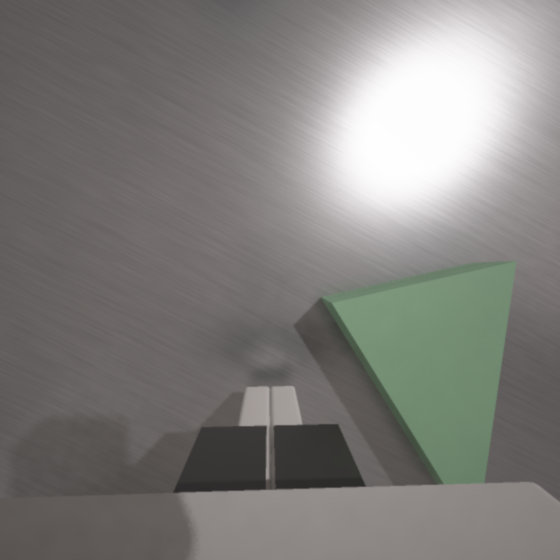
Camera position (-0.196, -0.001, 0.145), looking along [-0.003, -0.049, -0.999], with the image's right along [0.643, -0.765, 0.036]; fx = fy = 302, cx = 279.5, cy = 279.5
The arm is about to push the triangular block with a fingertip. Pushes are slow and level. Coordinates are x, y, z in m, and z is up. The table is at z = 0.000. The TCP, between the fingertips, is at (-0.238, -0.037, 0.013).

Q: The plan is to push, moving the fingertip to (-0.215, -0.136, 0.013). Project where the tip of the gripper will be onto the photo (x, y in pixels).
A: (468, 491)

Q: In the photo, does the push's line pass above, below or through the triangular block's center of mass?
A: Below it

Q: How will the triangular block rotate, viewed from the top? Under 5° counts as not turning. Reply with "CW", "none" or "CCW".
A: CCW
